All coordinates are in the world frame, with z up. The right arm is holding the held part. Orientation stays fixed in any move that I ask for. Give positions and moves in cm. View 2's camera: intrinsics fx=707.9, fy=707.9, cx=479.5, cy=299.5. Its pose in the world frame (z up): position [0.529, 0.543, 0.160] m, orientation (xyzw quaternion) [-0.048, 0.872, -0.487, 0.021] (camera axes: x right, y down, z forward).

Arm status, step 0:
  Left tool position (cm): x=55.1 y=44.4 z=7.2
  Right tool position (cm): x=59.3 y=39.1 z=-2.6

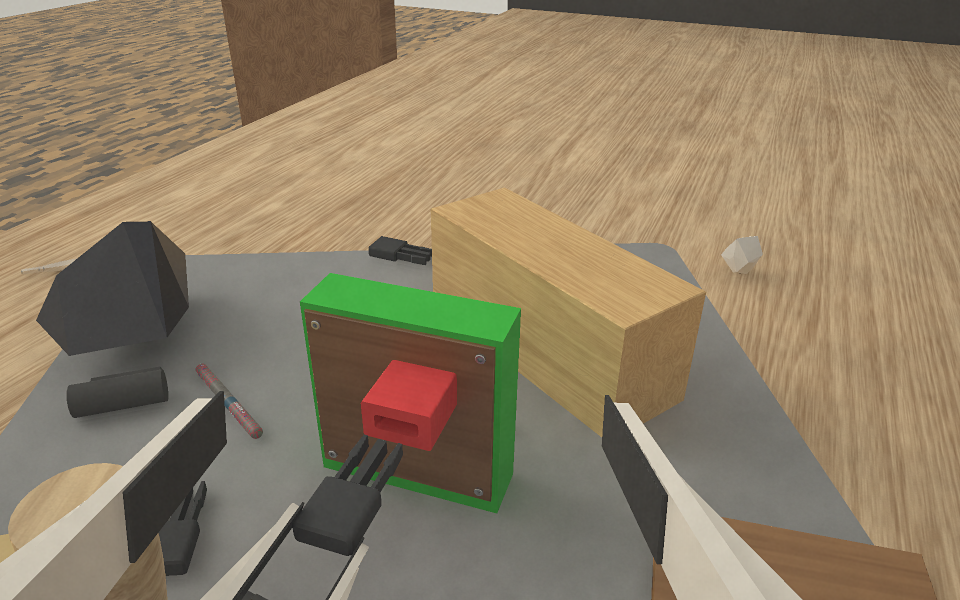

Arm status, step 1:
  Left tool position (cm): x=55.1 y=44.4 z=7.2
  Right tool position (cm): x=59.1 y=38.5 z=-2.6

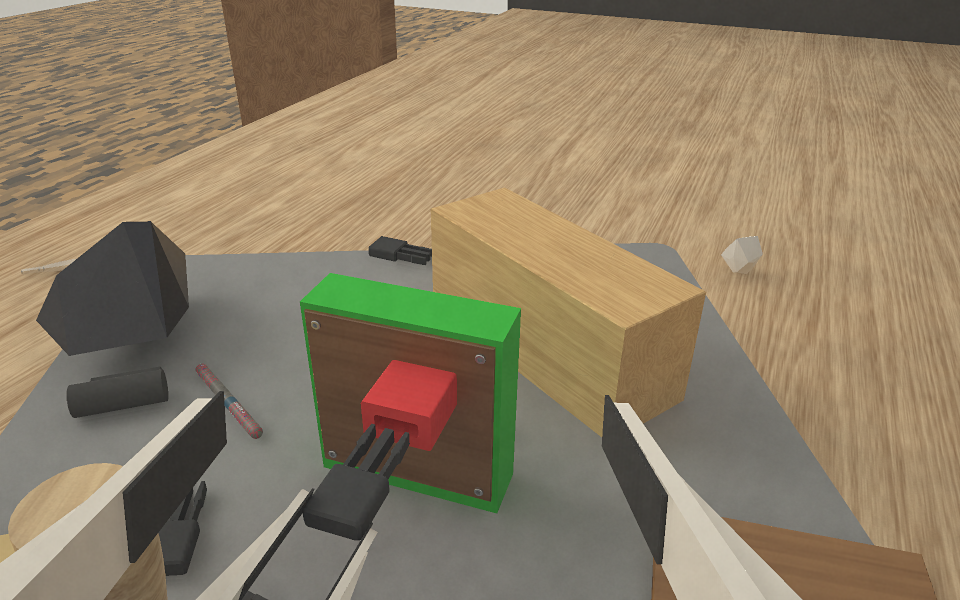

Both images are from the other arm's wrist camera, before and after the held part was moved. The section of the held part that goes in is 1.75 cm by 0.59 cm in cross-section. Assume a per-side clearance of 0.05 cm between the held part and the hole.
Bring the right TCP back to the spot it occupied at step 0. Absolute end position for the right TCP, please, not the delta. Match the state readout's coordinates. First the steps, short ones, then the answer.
Now at x=59.1 y=38.5 z=-2.6
Move by x=0.2 y=0.6 z=0.0
x: 59.1 + 0.2 = 59.3
y: 38.5 + 0.6 = 39.1
z: -2.6 + 0.0 = -2.6
Answer: x=59.3 y=39.1 z=-2.6
